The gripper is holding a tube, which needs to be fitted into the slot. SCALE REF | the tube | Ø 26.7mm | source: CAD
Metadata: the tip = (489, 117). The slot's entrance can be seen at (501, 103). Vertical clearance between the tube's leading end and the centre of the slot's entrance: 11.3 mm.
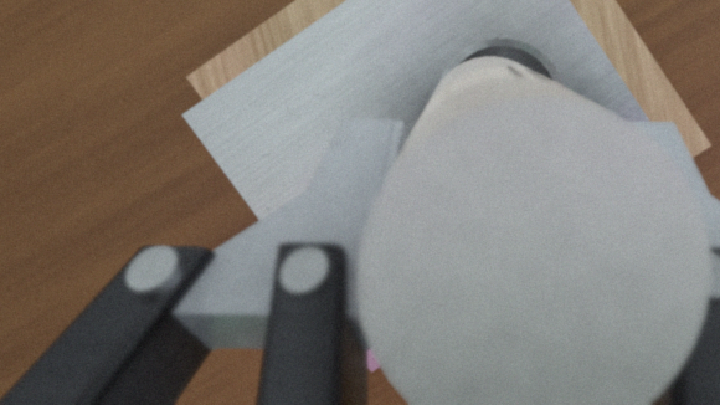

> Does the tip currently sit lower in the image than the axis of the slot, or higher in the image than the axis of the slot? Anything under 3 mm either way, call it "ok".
ok
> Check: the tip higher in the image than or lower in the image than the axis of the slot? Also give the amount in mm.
1.0 mm lower
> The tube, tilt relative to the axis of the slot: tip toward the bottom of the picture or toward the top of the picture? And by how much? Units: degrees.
4° down
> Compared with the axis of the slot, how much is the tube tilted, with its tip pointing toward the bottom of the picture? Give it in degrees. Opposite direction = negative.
4
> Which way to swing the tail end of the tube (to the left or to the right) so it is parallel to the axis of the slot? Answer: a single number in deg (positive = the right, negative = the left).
-5
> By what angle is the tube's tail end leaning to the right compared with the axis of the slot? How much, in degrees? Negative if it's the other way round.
5
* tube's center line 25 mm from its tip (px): (496, 138)
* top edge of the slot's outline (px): (500, 46)
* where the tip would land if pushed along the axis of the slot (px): (491, 106)
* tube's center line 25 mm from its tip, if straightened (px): (484, 147)
